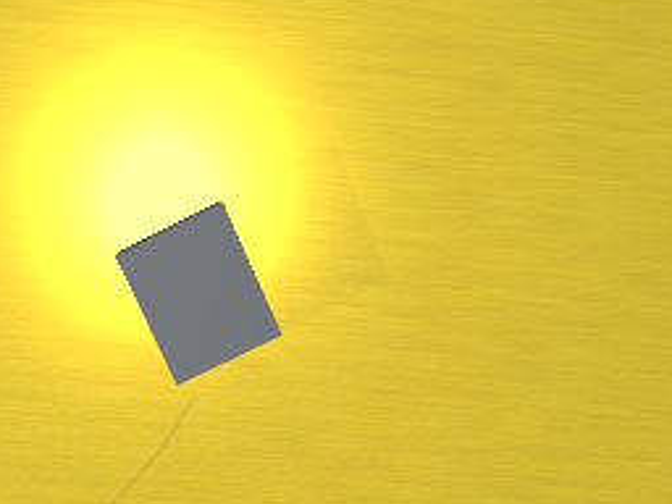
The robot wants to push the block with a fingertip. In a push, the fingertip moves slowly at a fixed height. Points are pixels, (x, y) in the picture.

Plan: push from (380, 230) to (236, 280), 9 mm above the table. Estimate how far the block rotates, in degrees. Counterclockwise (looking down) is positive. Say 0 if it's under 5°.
0

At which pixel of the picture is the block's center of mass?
(198, 293)

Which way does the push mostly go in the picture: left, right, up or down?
left
